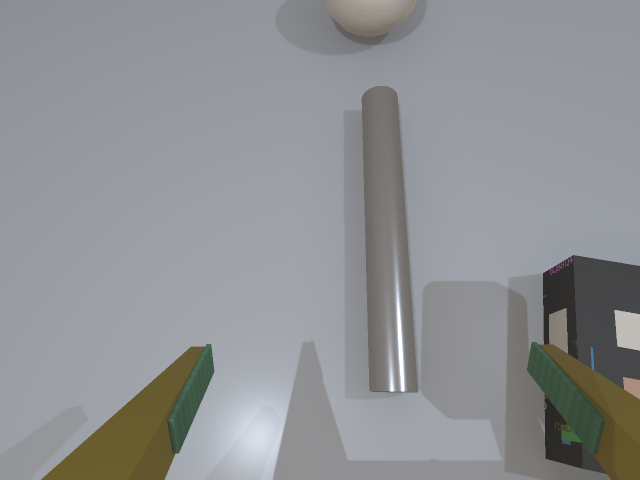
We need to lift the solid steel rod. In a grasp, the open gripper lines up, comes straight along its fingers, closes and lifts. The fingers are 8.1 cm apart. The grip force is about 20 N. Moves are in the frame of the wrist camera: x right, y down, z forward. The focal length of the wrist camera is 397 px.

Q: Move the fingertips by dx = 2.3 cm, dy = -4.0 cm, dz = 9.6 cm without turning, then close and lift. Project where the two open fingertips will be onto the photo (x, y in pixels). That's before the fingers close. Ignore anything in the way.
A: [310, 220] and [474, 218]

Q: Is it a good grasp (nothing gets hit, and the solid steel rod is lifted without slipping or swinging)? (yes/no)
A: no

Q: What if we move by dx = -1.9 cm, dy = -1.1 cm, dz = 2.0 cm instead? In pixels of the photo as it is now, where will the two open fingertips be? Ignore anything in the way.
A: [170, 303] and [433, 300]

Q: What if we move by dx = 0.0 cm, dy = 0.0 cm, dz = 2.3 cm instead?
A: [232, 335] and [489, 334]

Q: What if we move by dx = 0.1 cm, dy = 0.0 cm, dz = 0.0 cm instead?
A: [218, 357] and [533, 356]

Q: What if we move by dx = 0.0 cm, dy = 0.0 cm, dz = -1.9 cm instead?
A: [188, 384] and [577, 383]
